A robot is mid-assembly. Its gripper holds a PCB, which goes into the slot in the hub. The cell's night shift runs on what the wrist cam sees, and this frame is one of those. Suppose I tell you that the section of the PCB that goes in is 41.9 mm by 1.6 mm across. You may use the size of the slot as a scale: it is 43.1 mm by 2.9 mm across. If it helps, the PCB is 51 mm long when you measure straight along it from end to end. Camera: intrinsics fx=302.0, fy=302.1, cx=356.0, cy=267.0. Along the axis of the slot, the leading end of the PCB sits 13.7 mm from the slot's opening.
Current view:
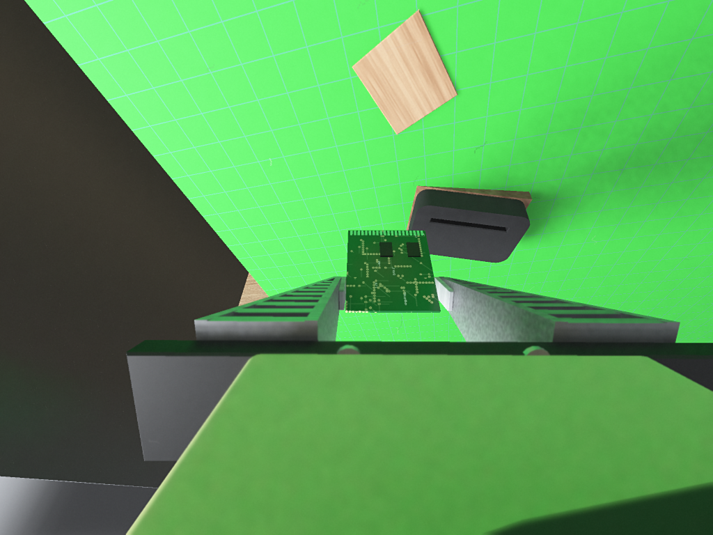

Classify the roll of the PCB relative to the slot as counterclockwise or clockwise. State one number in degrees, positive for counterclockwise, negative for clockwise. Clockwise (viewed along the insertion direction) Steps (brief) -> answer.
Across its leading end, its midline runs from (348, 231) to (424, 231)
Matched to the slot, that would run from (348, 229) to (424, 232)
So it's rolled about 3° counterclockwise
So: 3

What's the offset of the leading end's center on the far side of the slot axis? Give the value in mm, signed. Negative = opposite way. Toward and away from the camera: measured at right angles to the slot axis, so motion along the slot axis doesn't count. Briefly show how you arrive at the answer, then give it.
Leading end at (386, 231), slot at (469, 225)
Gap along the axis ≈ 13.7 mm
Pushed straight in, it lands at (388, 214)
Its miss has a component of 14.9 px closer to the camera
Scale that way ≈ 1.32 px/mm
Offset = 14.9 / 1.32 = 11.3 mm
So: -11.3

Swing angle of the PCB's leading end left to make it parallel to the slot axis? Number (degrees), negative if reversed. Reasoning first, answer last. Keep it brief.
Leading end at (386, 231)
50 mm back along its center line: (392, 310)
If it were straight, that would be at (377, 310)
The difference has a component of 14.5 px right
At about 2.25 px/mm, that's 14.5 / 2.25 = 6.4 mm
Its tail end leans asin(6.4 / 50) = 7° that way, so its leading end points left
So: -7

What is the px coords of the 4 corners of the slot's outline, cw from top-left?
(431, 218), (508, 228), (506, 231), (430, 222)

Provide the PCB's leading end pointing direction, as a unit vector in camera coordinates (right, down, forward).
[0.01, -0.78, 0.63]

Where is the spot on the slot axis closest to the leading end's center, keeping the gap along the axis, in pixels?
(471, 242)
